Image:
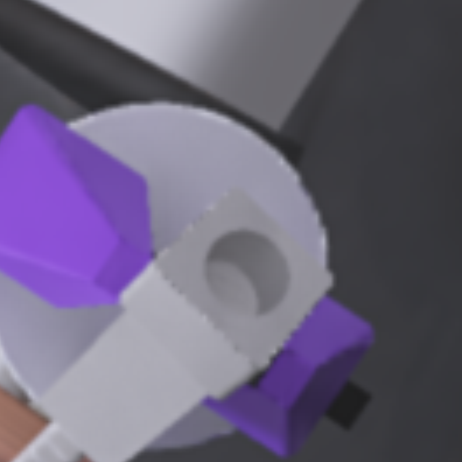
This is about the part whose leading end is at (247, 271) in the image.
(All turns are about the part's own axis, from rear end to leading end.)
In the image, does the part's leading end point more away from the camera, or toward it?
toward
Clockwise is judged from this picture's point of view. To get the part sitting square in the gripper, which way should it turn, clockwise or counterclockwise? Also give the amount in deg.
16° counterclockwise
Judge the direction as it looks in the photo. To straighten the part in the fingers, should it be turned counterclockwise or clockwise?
counterclockwise
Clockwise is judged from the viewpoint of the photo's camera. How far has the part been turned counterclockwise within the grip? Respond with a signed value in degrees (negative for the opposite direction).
-16
